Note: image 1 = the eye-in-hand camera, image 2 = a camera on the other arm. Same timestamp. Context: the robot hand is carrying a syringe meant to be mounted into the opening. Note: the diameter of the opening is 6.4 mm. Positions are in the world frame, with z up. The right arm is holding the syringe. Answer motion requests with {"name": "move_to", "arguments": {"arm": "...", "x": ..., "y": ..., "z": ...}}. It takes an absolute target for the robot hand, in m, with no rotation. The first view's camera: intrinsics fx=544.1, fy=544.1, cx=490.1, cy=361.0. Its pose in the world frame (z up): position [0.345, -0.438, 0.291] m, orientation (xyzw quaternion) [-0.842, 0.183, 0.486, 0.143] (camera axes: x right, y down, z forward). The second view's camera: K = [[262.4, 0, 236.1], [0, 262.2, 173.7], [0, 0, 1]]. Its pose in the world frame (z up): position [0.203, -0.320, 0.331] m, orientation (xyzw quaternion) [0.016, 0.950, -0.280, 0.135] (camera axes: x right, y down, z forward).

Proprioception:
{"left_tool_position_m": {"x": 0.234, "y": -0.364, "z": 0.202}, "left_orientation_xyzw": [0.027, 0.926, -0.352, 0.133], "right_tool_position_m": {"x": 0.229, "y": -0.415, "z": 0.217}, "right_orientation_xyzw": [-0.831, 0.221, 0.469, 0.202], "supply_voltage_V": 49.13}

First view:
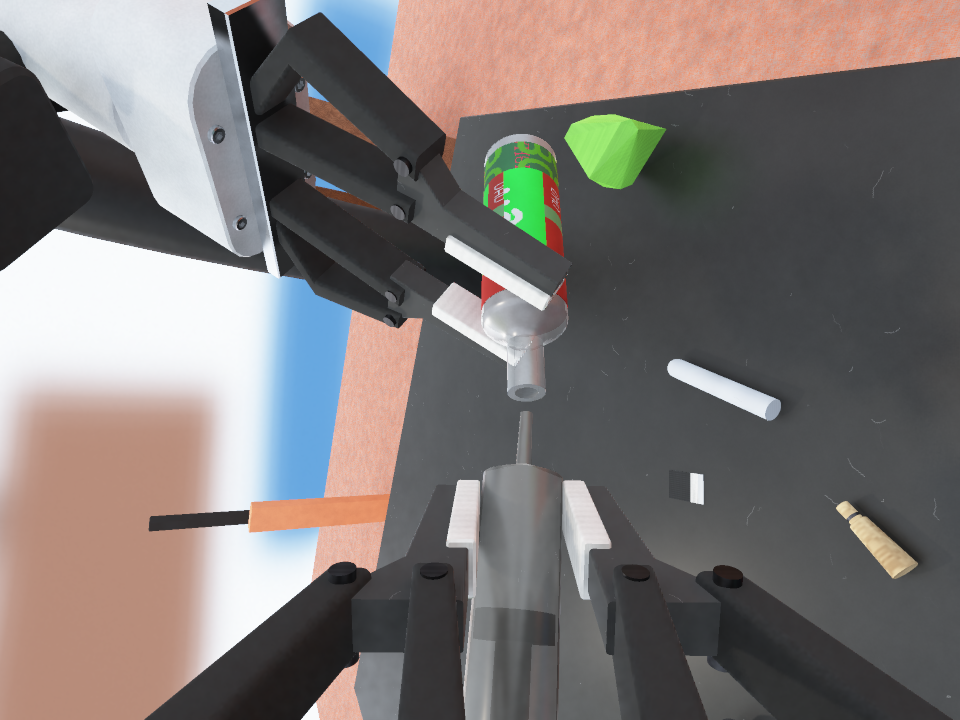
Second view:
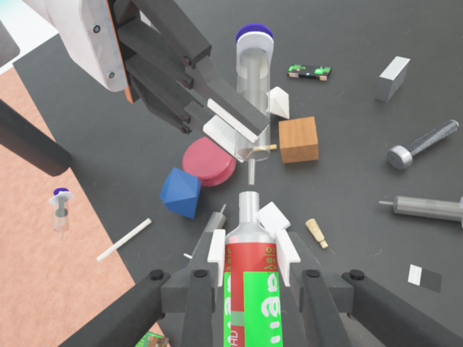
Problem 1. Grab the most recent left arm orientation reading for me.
[0.027, 0.926, -0.352, 0.133]
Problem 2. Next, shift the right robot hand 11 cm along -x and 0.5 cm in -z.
{"name": "move_to", "arguments": {"arm": "right", "x": 0.119, "y": -0.415, "z": 0.212}}
